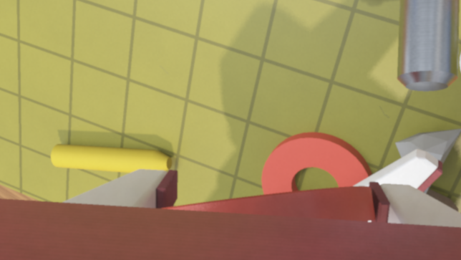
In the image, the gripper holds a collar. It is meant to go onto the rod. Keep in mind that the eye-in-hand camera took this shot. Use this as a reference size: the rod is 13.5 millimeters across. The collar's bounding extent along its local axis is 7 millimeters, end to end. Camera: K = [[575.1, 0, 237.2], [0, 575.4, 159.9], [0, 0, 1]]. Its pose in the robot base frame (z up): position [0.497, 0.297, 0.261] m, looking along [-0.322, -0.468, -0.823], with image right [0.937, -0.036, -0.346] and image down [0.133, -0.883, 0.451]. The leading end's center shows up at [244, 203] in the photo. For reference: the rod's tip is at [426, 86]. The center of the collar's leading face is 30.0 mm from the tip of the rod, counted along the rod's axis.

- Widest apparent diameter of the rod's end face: 42 px
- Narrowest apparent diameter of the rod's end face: 9 px
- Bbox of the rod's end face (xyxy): [405, 81, 448, 91]
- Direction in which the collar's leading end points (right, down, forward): [-0.12, -0.99, 0.11]
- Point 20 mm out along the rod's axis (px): [424, 171]
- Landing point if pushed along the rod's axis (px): [252, 61]
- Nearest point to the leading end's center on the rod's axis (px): [422, 215]
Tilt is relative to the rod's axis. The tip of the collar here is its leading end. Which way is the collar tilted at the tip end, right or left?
Left
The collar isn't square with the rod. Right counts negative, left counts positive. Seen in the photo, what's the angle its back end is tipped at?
-11°
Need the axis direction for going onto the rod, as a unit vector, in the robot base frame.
[-0.11, 0.83, -0.55]
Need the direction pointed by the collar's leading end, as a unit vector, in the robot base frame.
[-0.28, 0.82, -0.50]
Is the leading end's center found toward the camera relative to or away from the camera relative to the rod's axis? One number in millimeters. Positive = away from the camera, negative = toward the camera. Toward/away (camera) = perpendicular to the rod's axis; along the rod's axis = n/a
-19.1
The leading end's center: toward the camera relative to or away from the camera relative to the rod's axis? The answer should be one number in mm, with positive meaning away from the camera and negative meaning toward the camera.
-19.1
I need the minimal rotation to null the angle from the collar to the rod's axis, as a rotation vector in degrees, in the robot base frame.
[-2, -6, -8]
